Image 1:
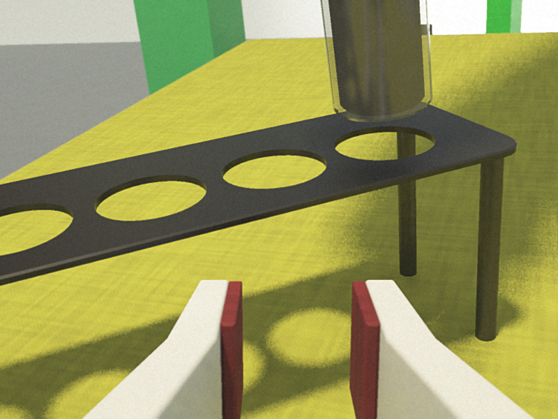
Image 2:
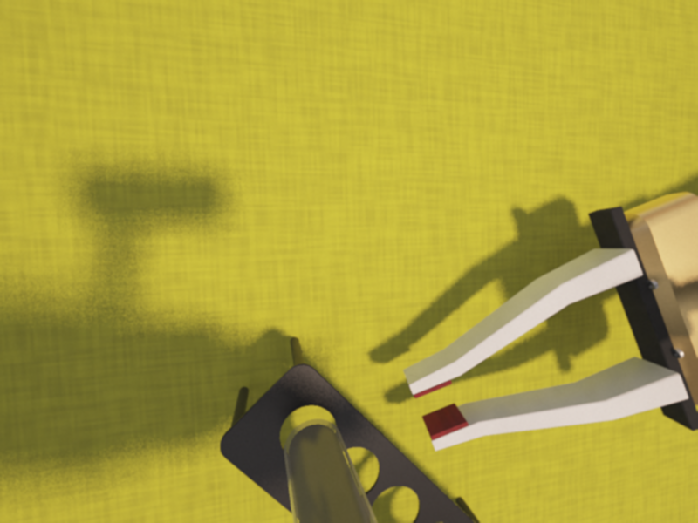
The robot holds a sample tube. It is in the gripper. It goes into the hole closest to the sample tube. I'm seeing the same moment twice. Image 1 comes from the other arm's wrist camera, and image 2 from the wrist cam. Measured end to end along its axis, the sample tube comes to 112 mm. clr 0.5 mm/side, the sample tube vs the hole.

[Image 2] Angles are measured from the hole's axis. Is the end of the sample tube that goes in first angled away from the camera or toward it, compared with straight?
toward

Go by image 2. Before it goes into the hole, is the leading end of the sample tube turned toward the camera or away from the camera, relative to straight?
toward

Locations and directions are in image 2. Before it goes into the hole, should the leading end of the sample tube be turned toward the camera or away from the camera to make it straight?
away

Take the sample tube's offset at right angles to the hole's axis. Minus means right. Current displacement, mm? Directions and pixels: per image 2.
-1 mm

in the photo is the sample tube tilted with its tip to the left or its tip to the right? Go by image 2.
left

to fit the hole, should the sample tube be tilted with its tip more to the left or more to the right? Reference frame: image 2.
right
